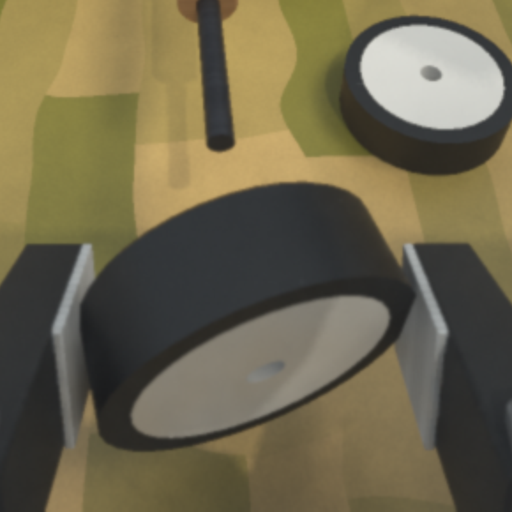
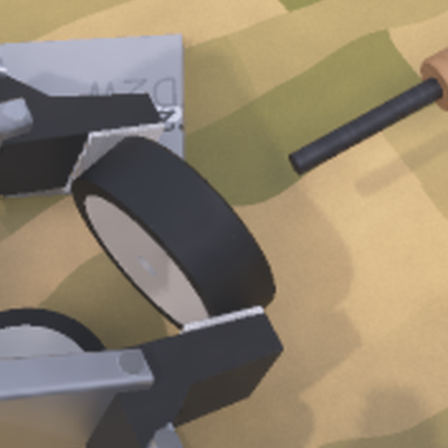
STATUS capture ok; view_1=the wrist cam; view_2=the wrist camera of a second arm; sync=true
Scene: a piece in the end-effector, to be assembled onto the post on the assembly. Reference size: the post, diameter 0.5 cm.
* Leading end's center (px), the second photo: (198, 218)
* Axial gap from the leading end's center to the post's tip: 22.6 mm
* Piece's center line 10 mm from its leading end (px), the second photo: (162, 251)
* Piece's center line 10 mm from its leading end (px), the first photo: (254, 340)
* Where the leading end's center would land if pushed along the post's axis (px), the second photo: (293, 166)

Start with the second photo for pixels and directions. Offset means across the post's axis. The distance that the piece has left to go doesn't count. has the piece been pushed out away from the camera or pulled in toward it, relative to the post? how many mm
pushed out away from the camera, 1.1 mm

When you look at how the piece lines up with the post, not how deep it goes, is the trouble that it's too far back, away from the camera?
Yes
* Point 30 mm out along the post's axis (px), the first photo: (236, 321)

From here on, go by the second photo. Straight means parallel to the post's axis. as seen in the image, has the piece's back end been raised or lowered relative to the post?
it's been lowered.

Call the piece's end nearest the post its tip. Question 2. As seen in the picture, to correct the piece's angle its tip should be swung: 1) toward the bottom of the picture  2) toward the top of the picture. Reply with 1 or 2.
1
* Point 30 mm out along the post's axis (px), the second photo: (167, 235)
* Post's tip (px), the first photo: (220, 143)
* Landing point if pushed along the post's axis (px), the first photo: (218, 147)
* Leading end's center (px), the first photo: (229, 274)
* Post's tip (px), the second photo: (294, 165)

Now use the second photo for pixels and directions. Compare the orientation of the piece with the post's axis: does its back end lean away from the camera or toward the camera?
Toward

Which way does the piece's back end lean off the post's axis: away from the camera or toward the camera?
Toward
